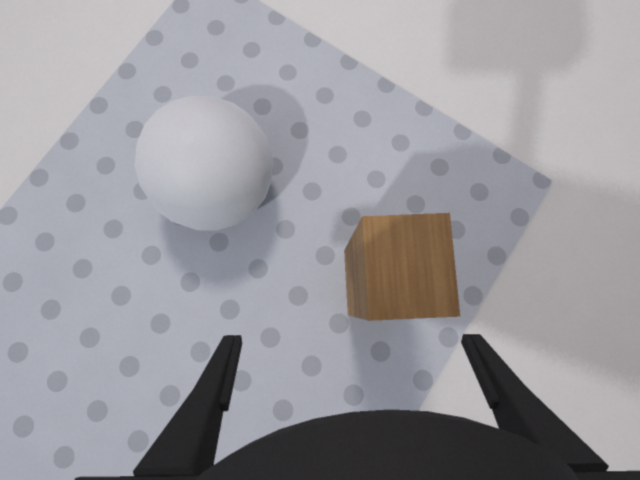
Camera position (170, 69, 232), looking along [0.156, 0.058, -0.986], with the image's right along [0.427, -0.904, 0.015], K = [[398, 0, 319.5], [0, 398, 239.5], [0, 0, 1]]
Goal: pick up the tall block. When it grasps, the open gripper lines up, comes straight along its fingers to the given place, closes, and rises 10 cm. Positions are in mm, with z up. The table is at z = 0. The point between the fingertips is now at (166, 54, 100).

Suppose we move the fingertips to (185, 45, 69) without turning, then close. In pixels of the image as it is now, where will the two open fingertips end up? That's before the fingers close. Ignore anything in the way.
(298, 298) and (472, 297)

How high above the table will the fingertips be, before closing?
69 mm

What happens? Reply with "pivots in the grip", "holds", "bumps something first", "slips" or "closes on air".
holds
